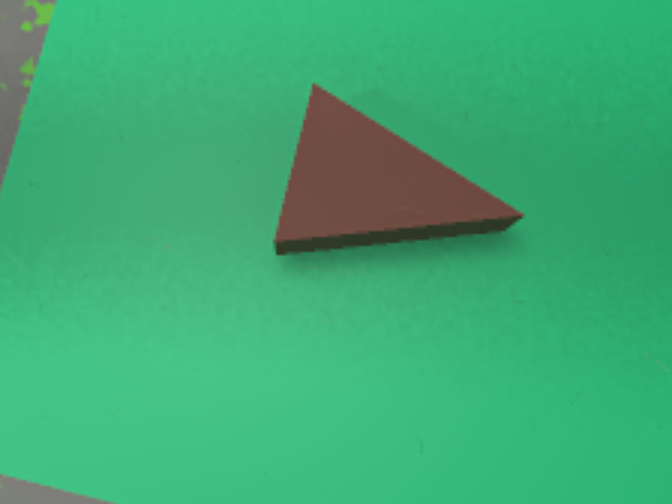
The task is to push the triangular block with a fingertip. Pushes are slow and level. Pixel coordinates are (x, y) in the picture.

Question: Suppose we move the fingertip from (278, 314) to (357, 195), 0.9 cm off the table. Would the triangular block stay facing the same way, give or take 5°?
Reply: No
